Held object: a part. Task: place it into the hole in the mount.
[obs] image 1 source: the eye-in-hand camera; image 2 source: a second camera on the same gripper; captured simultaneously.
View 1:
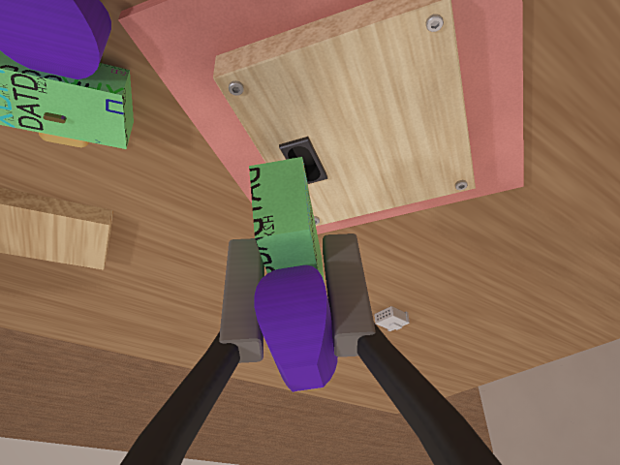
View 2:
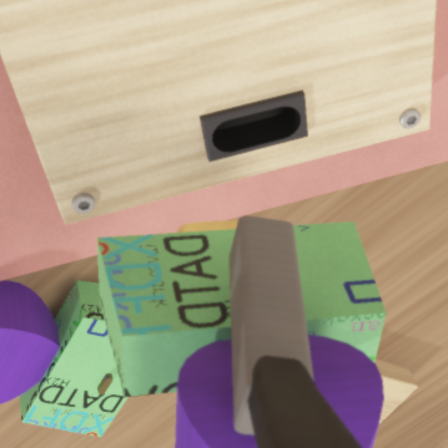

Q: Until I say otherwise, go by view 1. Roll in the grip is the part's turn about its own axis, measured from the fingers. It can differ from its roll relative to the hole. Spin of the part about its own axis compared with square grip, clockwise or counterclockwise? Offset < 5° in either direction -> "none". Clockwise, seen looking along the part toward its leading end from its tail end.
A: Counterclockwise
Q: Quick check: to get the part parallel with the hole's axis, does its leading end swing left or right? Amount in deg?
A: Right, 3.6°
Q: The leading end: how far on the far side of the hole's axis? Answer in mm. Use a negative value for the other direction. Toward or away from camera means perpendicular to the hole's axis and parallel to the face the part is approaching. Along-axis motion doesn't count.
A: -14.1
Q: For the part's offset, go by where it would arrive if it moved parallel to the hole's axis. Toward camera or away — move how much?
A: 14.1 mm away from the camera.
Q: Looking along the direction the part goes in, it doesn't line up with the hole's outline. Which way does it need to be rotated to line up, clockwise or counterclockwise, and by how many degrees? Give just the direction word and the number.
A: counterclockwise 12.3
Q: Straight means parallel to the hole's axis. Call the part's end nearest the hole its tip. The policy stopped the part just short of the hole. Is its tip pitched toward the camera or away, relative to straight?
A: Its tip is pitched away from the camera.
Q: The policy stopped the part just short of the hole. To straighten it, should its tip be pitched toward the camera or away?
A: Its tip should be pitched toward the camera.
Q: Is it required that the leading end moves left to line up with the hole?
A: No
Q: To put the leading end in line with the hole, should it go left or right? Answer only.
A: Right
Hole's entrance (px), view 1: (304, 164)
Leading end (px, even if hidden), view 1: (287, 196)
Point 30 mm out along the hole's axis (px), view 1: (306, 228)
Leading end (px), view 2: (219, 233)
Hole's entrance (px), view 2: (256, 129)
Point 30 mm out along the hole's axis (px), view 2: (299, 218)
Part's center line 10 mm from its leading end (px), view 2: (228, 265)
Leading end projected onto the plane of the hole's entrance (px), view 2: (188, 150)
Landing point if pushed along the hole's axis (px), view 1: (287, 137)
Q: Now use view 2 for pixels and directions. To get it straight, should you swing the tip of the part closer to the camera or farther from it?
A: closer
